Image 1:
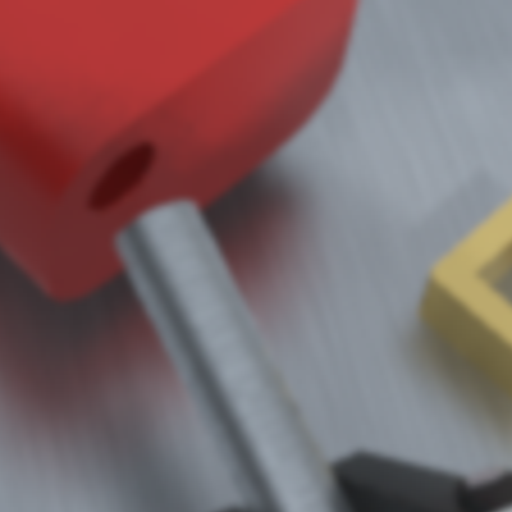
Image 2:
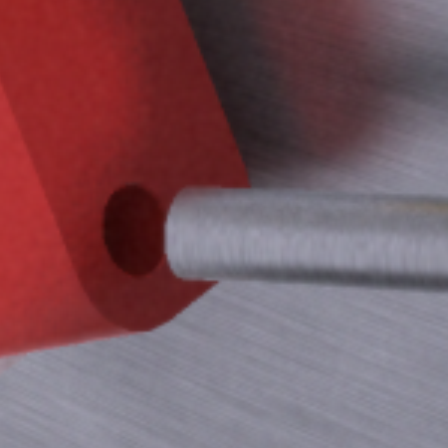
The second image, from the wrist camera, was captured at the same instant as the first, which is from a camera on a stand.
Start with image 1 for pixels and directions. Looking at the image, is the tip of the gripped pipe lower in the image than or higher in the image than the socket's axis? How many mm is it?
lower, 1.7 mm
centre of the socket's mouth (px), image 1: (123, 178)
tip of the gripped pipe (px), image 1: (154, 225)
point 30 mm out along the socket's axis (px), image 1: (281, 328)
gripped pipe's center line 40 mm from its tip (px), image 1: (291, 495)
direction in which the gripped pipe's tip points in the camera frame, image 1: [-0.43, -0.85, 0.29]
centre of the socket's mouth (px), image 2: (137, 229)
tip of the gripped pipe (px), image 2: (187, 232)
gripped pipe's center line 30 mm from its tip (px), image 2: (404, 242)
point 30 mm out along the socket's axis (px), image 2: (313, 189)
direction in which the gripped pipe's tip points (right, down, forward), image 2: [-0.93, 0.04, 0.36]
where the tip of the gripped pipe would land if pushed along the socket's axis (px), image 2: (142, 242)
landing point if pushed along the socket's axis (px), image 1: (113, 186)
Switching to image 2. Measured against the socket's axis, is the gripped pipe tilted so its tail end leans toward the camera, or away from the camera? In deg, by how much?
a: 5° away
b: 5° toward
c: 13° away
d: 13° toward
c
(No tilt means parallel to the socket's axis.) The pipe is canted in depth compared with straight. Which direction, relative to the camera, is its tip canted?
Toward the camera
